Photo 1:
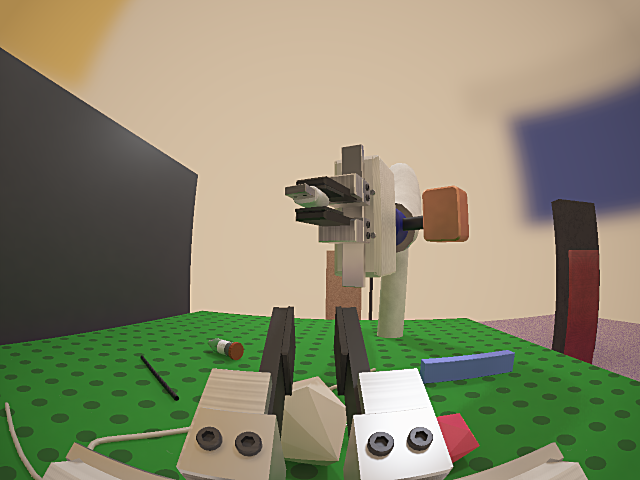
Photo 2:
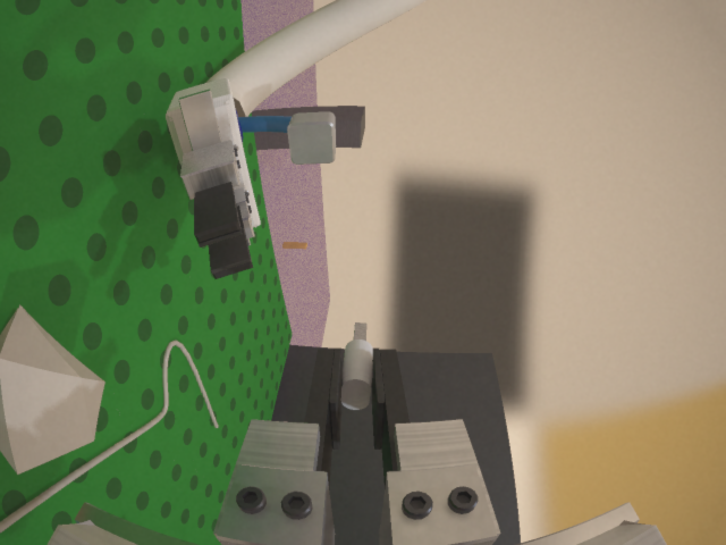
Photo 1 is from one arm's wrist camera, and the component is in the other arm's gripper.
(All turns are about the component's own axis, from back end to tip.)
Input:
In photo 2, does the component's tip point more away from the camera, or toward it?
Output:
Away
